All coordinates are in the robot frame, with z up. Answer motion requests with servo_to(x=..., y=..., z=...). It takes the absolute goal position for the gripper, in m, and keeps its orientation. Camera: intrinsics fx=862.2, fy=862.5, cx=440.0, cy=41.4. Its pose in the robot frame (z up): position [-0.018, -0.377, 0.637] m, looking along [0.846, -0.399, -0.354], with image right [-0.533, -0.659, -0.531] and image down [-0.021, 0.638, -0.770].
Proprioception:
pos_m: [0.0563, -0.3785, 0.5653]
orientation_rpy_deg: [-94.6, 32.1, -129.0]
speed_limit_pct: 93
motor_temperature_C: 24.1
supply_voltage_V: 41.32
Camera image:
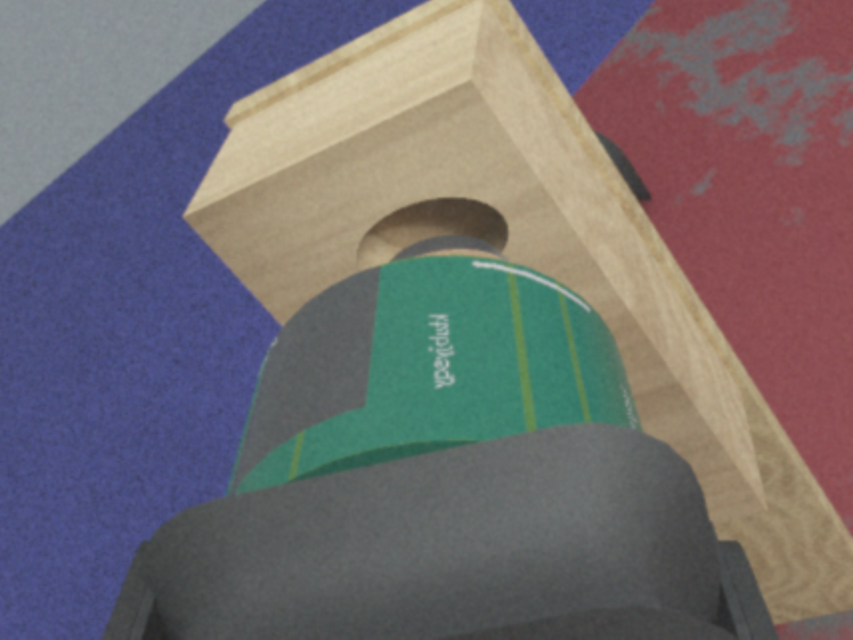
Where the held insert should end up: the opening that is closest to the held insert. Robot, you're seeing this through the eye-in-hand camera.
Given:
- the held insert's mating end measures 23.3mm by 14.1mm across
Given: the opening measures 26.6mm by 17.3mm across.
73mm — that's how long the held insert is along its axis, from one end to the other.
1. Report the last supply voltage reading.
41.32 V
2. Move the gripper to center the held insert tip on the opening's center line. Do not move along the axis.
servo_to(x=0.0563, y=-0.3785, z=0.5684)
